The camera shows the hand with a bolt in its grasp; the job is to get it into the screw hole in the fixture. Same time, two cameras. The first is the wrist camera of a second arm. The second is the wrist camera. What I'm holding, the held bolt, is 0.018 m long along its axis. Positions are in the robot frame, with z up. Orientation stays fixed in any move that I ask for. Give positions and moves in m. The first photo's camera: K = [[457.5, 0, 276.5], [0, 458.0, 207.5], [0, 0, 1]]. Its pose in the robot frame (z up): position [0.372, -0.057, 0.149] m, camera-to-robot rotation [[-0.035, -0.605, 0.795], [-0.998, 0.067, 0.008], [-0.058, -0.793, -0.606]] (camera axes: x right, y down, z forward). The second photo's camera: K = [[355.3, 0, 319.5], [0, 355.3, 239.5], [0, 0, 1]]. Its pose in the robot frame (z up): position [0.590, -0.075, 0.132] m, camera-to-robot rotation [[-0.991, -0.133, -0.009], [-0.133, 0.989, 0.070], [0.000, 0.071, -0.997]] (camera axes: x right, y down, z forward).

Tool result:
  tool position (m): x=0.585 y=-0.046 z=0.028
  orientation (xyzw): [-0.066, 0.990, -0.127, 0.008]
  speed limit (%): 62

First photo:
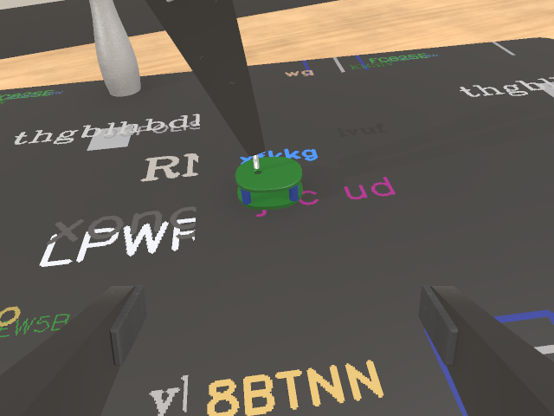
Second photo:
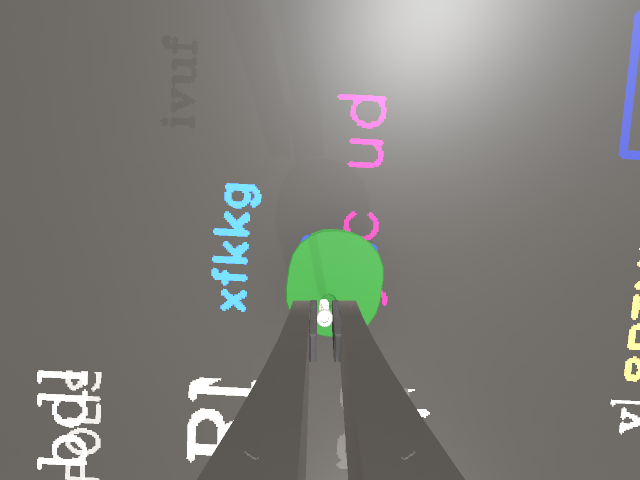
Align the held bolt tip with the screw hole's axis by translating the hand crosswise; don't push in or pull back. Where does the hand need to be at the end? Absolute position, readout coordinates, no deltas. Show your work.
Now at x=0.585 y=-0.046 z=0.028
Move by x=-0.002 y=0.000 z=0.000
x: 0.585 - 0.002 = 0.583
y: -0.046 + 0.000 = -0.046
z: 0.028 + 0.000 = 0.028
Answer: x=0.583 y=-0.046 z=0.028
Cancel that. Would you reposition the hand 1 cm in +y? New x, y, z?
x=0.585 y=-0.036 z=0.028
